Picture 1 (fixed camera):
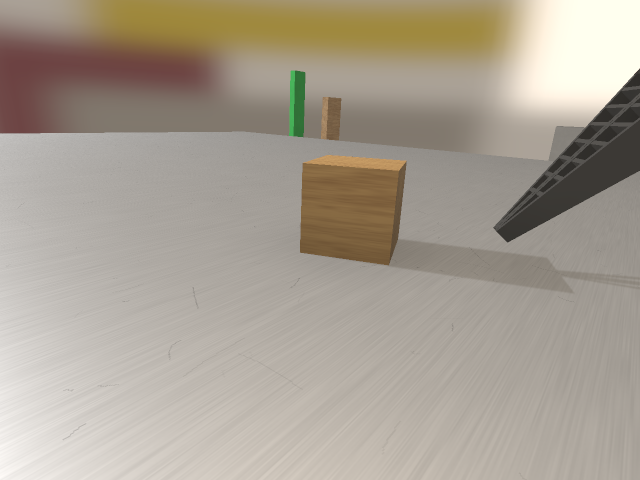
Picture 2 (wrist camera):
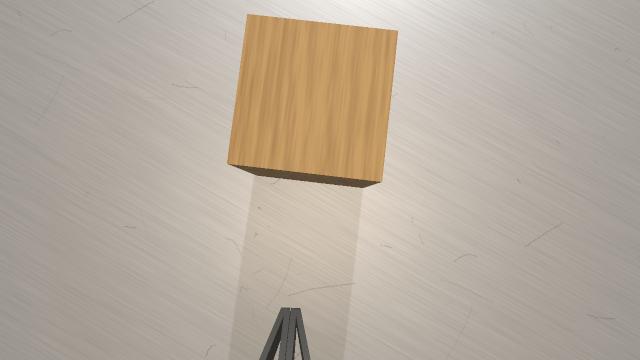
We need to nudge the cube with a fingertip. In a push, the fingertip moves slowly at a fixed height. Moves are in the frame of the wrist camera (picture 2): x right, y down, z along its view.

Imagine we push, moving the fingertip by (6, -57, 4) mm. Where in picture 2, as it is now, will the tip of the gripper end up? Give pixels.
(309, 154)

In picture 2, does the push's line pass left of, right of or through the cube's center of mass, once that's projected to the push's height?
Through it

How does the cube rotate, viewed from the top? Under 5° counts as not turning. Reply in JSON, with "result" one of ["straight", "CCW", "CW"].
{"result": "straight"}

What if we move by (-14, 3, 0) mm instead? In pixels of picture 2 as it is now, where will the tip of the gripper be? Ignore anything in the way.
(251, 321)

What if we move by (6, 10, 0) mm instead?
(309, 340)
